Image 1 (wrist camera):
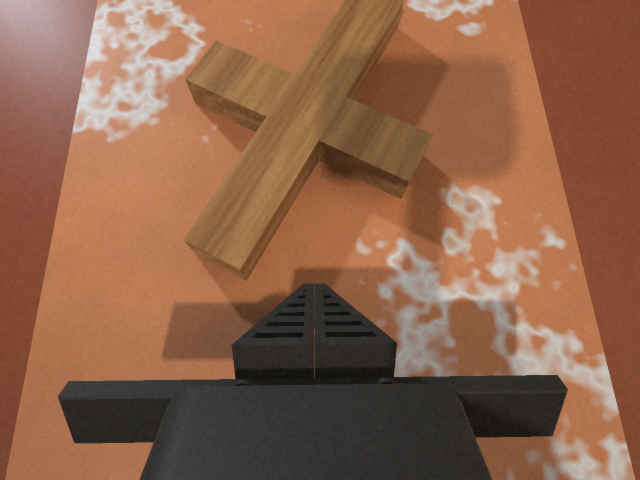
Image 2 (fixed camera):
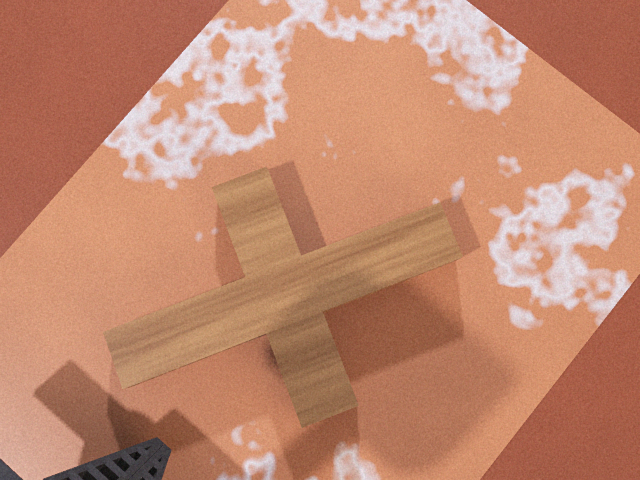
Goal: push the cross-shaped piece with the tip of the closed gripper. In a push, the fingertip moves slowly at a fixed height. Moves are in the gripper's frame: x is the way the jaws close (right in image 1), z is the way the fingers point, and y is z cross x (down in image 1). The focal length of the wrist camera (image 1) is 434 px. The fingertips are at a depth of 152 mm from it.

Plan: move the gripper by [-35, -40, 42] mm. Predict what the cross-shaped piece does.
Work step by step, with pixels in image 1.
The push goes from [314, 302] to [225, 158].
In image 1, it goes mostly up.
The center of mass is at [306, 118].
The push's line passes left of the center of mass.
Pushing up, left of the center of mass, turns it clockwise.
Answer: It slides, and turns clockwise by about 30° (seen from above).

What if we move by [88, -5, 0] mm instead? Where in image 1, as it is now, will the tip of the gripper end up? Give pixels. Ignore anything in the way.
[565, 289]
